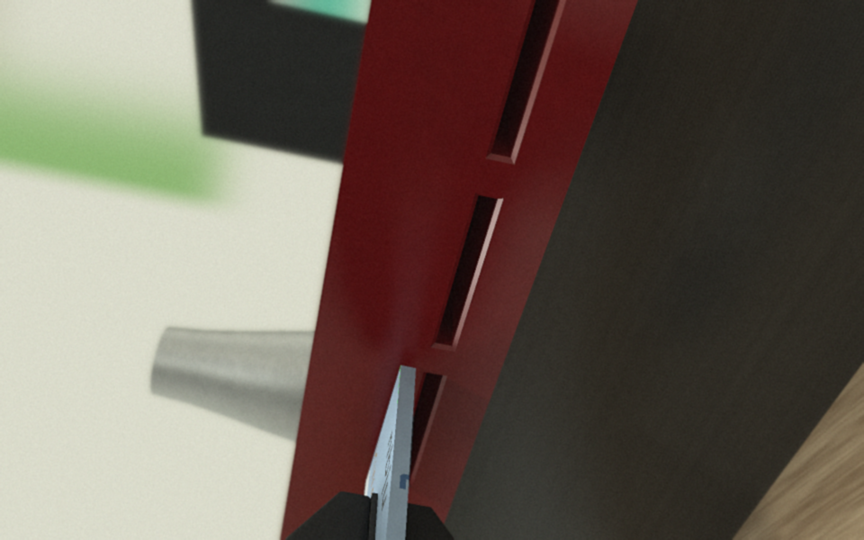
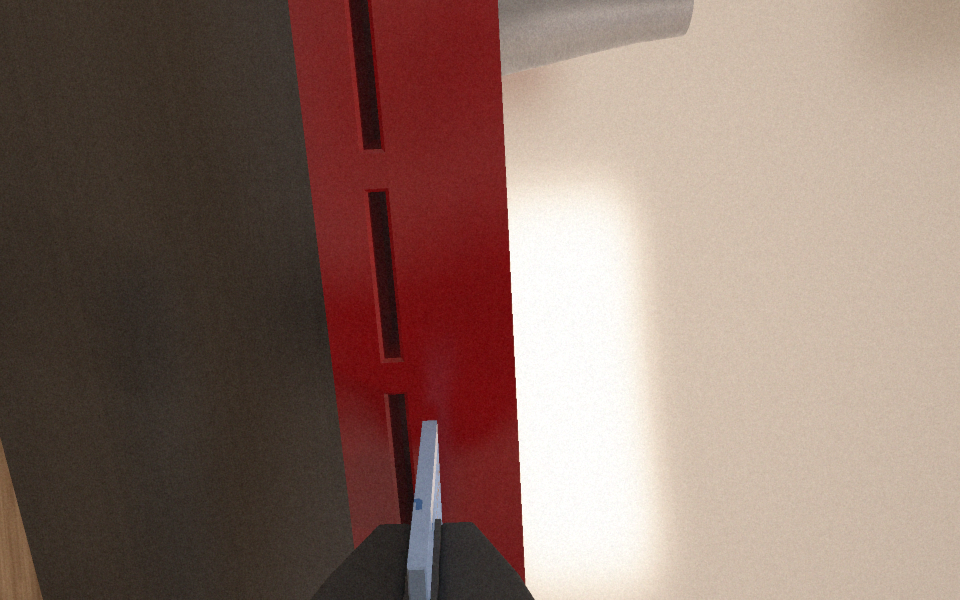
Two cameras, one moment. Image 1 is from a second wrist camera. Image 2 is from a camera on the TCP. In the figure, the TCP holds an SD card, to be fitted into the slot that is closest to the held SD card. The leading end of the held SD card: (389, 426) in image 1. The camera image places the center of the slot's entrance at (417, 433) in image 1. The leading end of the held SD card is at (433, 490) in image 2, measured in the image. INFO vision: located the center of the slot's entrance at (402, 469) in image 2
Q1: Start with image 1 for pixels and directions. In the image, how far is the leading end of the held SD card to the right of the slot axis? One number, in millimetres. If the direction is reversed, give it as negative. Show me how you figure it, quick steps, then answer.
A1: Leading end at (389, 426), slot at (417, 433)
Gap along the axis ≈ 2.2 mm
Pushed straight in, it lands at (390, 415)
Its miss has a component of 27.8 px to the left
Scale that way ≈ 6.71 px/mm
Offset = 27.8 / 6.71 = 4.1 mm
So: -4.1
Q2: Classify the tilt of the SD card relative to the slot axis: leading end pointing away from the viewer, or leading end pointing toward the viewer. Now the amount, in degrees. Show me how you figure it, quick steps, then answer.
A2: If it were straight, the SD card would be seen about 48° from end-on
It's seen about 45° from end-on
Its tail end leans 48 - 45 = 3° toward the viewer, so its leading end points away from the viewer
So: 3° away
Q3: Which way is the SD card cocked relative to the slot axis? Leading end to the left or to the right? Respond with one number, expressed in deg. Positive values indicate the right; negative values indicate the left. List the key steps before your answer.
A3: Leading end at (389, 426)
10 mm back along its center line: (384, 479)
If it were straight, that would be at (383, 482)
The difference has a component of 0.6 px to the right
At about 7.39 px/mm, that's 0.6 / 7.39 = 0.1 mm
Its tail end leans asin(0.1 / 10) = 1° that way, so its leading end points to the left
So: -1
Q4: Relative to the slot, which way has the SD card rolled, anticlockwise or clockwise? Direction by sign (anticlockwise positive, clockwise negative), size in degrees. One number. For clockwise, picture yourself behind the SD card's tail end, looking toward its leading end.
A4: -2
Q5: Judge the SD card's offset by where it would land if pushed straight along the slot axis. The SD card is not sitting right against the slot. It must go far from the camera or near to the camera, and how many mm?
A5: Far from the camera, by 3.3 mm.
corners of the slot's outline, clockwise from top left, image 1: (426, 374), (442, 377), (409, 484), (394, 482)
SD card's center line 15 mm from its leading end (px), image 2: (429, 556)
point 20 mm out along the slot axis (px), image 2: (390, 548)
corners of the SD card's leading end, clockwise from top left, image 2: (422, 420), (437, 419), (444, 556), (430, 556)
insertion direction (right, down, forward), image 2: [-0.02, -0.30, 0.95]
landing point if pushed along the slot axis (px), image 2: (434, 483)
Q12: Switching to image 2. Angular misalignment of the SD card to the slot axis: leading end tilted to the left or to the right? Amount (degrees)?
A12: 1° left
